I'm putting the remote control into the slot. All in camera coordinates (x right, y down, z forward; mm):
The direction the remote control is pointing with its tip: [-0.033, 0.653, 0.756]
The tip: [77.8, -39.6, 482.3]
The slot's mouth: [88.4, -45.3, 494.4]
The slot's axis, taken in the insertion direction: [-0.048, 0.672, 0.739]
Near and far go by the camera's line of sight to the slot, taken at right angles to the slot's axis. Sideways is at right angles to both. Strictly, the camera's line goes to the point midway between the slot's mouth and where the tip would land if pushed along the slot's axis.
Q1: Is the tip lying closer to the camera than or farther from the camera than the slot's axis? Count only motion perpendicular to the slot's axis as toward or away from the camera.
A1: closer

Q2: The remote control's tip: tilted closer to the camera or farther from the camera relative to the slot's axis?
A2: farther

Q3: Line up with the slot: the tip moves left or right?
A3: right
